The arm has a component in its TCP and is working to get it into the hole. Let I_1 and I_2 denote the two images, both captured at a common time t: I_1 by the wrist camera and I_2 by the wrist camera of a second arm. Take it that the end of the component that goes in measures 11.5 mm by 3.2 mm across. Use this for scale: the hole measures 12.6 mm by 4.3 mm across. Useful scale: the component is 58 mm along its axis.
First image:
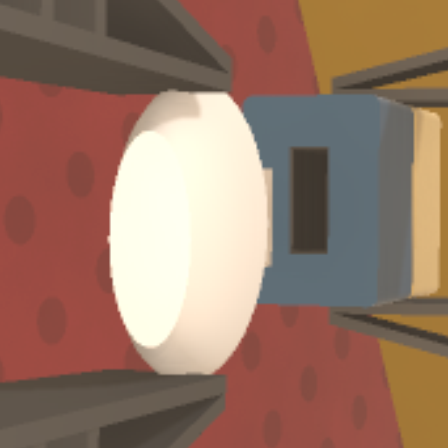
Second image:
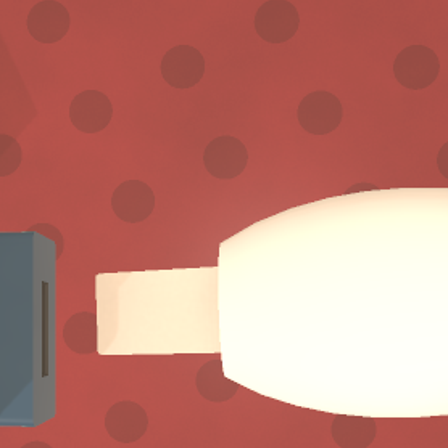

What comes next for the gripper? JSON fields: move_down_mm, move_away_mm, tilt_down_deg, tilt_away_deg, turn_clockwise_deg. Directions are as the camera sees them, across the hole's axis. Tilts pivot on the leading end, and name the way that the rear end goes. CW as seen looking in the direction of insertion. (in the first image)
{"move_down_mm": -2.1, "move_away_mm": -4.0, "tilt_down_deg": -2, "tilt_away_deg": 10, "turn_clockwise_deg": 0}
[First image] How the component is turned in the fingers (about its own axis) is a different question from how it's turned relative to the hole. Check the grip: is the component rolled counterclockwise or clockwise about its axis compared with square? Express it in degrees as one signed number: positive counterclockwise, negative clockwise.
0
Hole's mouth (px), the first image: [308, 200]
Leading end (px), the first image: [259, 216]
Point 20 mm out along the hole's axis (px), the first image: [256, 198]
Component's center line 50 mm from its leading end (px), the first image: [170, 235]
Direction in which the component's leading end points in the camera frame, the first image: [0.15, -0.03, 0.99]
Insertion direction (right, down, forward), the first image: [0.32, 0.00, 0.95]
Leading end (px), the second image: [99, 314]
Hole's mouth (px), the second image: [45, 329]
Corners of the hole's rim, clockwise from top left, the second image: [42, 283], [47, 285], [47, 373], [42, 374]
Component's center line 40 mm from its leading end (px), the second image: [411, 302]
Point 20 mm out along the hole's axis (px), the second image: [191, 329]
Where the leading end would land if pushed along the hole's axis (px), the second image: [50, 314]
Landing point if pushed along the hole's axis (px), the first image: [278, 216]
